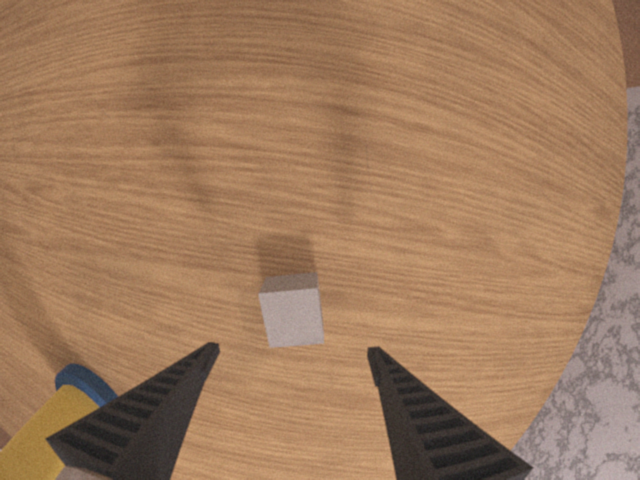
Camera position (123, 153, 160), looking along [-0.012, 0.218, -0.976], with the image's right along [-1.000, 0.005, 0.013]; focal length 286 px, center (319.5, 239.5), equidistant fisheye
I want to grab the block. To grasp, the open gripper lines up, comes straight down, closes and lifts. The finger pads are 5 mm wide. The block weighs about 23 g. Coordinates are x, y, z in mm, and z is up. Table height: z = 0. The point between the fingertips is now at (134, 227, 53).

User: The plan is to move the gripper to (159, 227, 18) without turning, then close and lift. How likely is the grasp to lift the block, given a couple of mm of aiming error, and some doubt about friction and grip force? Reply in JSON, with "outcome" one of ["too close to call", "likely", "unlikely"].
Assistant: {"outcome": "unlikely"}
